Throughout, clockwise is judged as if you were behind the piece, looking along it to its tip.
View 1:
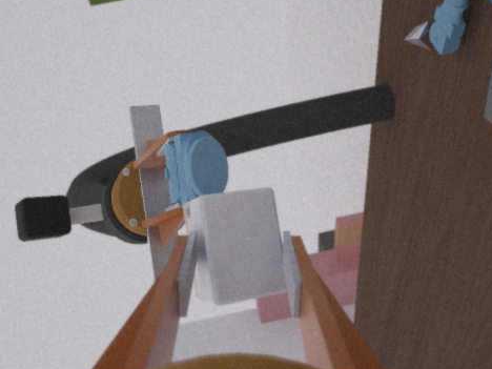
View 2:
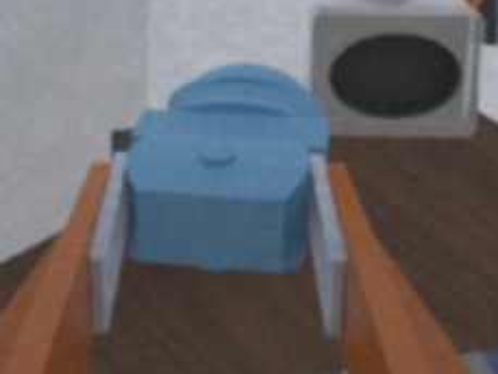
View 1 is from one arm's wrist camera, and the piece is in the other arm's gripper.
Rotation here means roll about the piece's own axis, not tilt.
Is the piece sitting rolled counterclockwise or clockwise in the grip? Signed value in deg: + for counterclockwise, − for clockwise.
0
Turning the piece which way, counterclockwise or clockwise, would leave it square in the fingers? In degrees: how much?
0°
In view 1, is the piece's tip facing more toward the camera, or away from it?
toward
